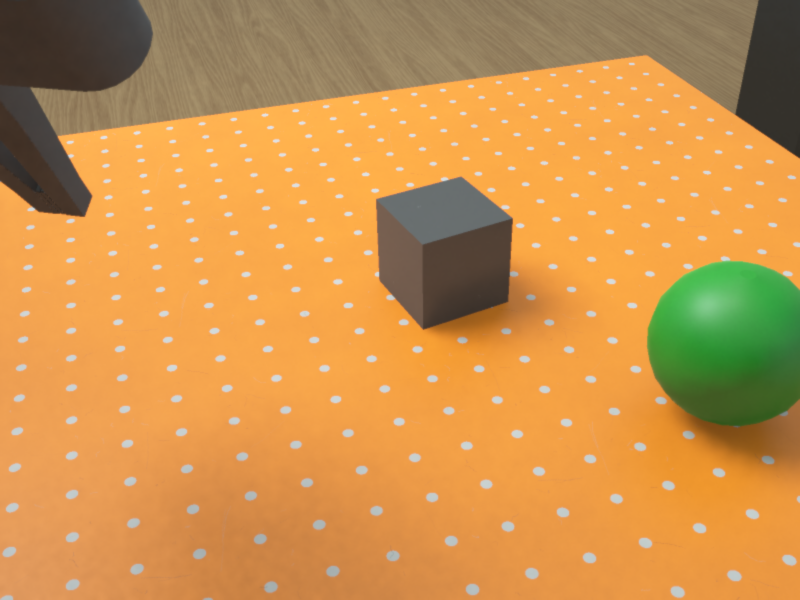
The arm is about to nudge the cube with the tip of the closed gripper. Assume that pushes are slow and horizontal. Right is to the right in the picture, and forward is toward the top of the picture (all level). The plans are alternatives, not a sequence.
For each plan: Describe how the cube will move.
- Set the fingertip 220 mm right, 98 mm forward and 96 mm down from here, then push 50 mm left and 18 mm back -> It slides, and turns clockwise by about 45° (seen from above).
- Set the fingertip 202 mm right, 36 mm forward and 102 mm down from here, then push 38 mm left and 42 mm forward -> It slides along with almost no turn.
